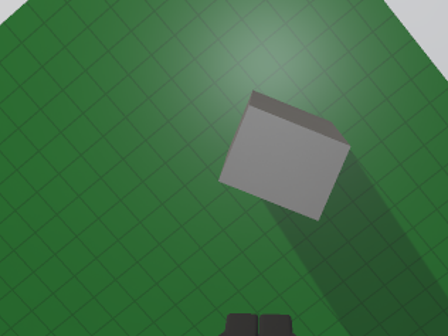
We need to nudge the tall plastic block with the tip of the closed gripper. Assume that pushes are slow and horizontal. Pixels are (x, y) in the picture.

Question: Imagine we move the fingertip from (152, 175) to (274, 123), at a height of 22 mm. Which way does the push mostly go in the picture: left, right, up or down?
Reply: right

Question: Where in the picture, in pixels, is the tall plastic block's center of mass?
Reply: (281, 147)

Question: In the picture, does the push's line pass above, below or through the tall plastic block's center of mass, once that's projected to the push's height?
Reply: Above it

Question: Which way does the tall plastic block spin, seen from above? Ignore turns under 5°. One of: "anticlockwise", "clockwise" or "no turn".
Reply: clockwise
